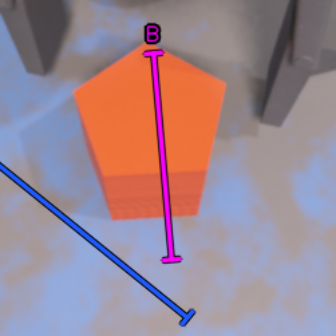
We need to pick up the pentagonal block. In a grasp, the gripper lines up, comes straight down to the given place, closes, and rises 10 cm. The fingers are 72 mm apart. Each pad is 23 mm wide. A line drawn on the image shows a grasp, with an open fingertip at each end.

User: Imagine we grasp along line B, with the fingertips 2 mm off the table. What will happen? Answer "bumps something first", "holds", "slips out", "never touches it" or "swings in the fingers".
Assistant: holds
